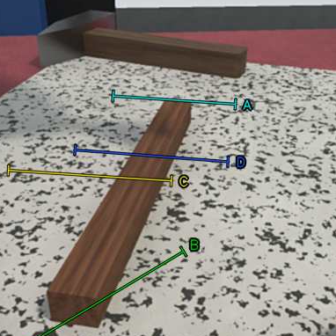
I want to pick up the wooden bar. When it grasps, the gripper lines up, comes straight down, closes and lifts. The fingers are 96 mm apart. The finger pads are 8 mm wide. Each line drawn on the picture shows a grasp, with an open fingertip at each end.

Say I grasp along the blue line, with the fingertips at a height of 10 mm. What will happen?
It's held firmly, and lifts cleanly.
